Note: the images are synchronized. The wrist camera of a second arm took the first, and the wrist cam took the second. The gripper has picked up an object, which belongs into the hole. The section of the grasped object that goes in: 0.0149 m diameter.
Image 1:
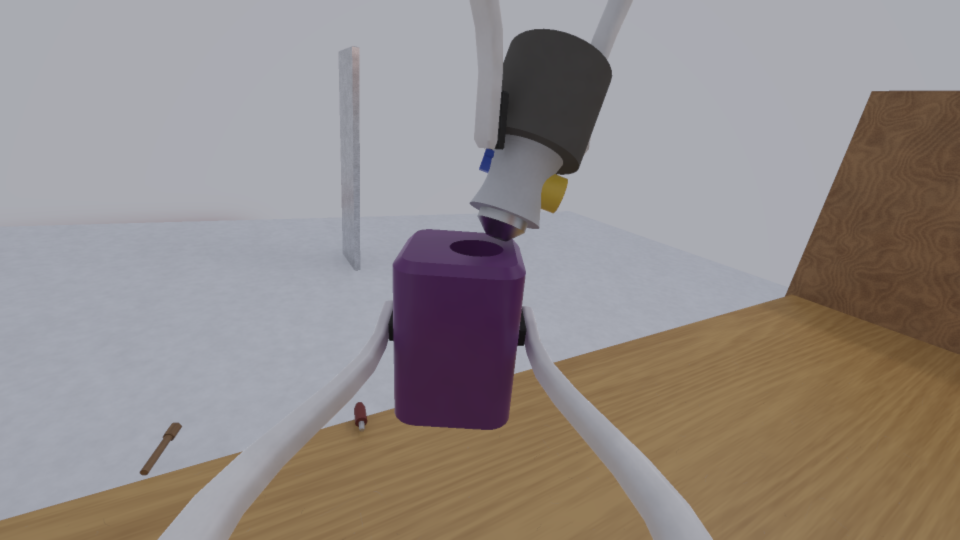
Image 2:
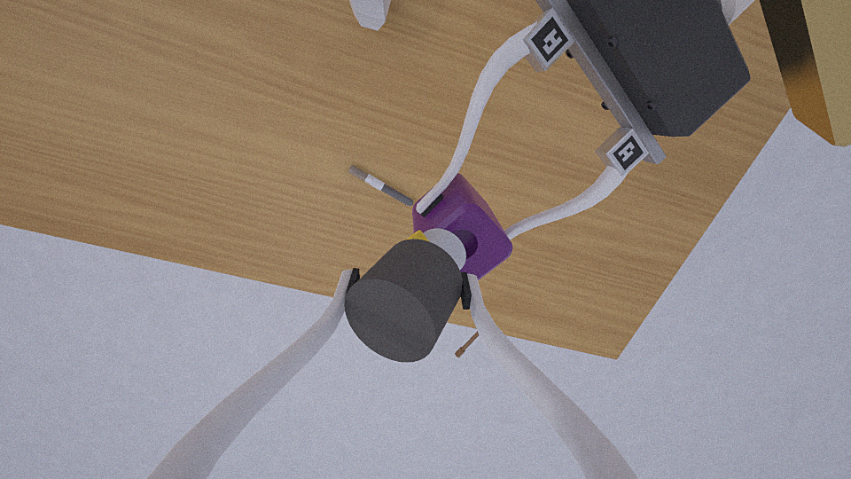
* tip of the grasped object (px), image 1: (496, 237)
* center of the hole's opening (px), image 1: (476, 247)
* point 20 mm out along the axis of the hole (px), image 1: (481, 177)
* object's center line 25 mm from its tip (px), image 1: (525, 157)
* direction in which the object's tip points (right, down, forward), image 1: [-0.34, 0.94, 0.00]
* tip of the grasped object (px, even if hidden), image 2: (446, 245)
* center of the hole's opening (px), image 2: (460, 245)
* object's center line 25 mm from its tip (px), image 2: (424, 274)
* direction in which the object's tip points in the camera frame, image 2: [0.38, -0.43, 0.82]
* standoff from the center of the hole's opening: 2.3 mm
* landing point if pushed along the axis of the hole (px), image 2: (445, 242)
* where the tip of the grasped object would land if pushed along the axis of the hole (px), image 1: (495, 245)
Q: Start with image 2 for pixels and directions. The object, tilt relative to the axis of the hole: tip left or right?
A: right
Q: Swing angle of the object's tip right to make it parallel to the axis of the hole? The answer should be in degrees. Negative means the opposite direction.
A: -25
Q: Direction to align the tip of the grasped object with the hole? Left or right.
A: right
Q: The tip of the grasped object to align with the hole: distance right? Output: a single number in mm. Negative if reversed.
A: 5.9
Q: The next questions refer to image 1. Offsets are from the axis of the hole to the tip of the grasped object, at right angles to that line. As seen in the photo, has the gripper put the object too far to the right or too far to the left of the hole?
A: It has put it too far to the right.
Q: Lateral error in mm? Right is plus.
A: 5.5 mm
